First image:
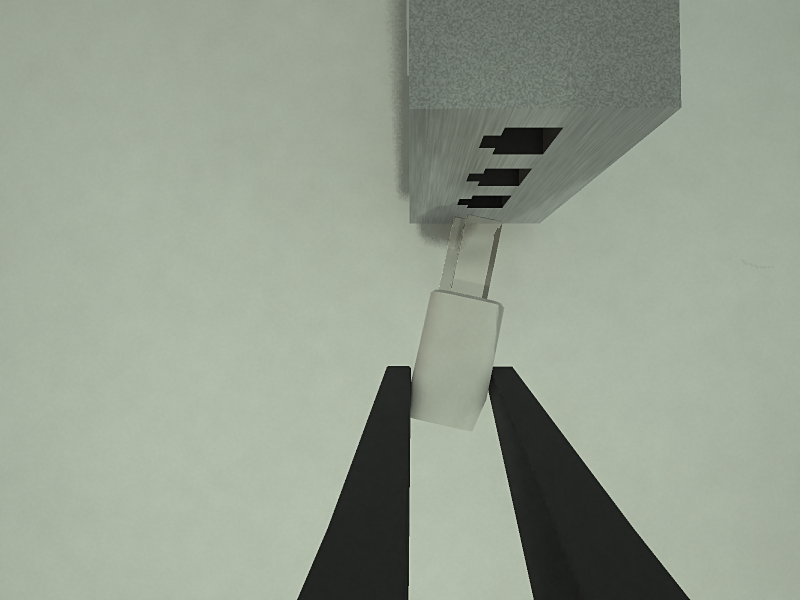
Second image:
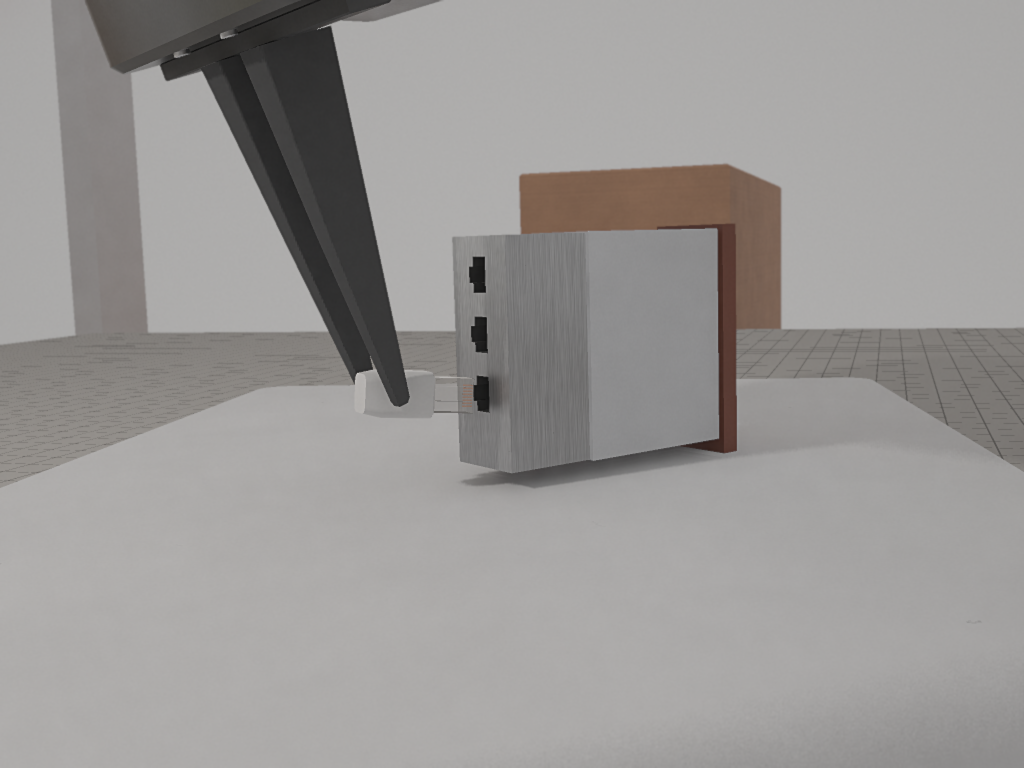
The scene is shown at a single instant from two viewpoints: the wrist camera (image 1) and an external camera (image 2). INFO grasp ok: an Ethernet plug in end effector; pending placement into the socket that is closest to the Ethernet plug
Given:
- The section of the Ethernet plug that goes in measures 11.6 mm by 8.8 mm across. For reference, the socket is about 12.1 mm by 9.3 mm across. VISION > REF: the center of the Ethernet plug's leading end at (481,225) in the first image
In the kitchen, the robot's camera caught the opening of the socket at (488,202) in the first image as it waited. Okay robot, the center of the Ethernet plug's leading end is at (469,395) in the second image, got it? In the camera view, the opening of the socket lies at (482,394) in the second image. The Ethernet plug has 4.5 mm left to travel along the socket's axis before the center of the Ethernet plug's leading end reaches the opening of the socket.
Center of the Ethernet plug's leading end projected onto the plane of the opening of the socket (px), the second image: (480,393)
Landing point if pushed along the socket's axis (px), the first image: (481,202)
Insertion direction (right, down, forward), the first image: [0.00, -1.00, 0.05]
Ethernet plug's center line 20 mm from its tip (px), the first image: (460,326)
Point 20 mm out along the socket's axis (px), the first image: (488,306)
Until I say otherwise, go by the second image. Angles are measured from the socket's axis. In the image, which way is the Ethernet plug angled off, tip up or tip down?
Tip down
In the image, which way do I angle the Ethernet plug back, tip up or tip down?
Tip up
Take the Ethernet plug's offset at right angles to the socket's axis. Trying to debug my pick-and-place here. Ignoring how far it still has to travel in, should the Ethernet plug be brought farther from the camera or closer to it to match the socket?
Closer
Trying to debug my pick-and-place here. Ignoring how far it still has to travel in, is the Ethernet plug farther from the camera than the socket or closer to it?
Farther
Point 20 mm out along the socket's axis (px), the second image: (433,400)
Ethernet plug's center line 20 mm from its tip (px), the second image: (413,394)
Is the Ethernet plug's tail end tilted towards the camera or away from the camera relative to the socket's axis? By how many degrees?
11° away
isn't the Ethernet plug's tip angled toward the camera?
yes
